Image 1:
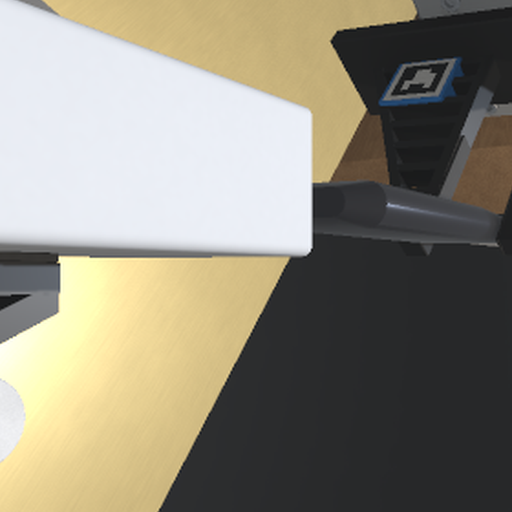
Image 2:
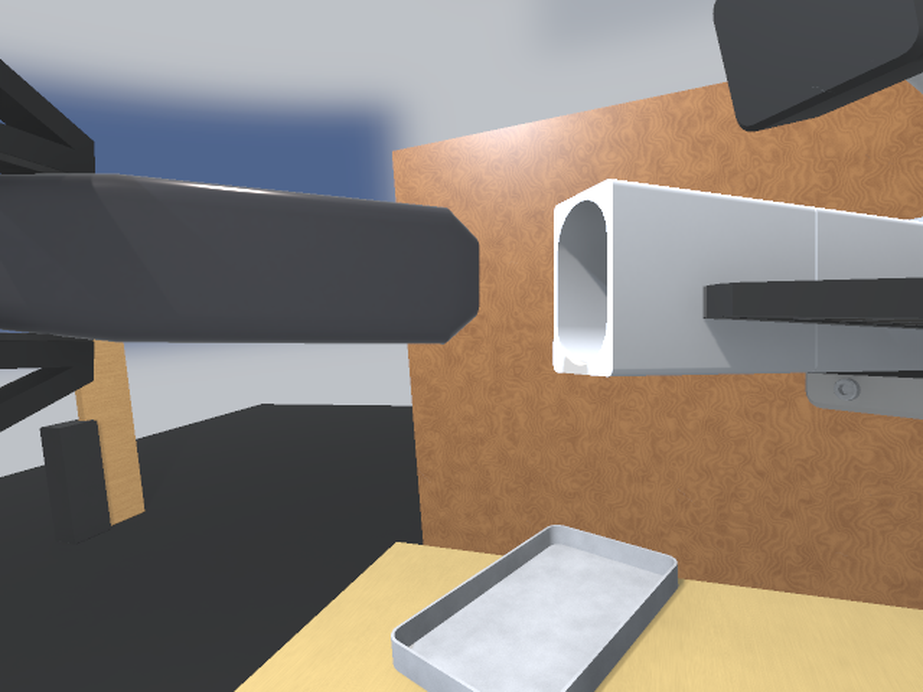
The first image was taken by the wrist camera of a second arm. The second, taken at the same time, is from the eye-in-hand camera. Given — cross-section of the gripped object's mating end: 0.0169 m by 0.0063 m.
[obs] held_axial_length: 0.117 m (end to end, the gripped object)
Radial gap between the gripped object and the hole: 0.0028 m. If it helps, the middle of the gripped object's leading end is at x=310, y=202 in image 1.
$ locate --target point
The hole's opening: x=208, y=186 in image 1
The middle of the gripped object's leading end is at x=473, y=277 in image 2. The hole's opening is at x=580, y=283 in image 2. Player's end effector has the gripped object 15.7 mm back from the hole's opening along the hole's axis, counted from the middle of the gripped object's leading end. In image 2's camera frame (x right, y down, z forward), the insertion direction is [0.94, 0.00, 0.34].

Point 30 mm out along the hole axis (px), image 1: x=374, y=213
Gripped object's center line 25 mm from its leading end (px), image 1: x=412, y=219
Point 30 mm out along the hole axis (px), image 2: x=360, y=271
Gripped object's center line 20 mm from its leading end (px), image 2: x=309, y=269
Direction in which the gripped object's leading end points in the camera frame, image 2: [0.94, 0.00, 0.34]
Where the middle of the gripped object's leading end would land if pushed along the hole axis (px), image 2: x=580, y=283
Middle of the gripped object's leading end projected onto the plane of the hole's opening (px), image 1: x=208, y=186

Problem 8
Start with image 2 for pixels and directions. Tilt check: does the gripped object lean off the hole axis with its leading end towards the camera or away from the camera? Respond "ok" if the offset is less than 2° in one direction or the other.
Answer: ok
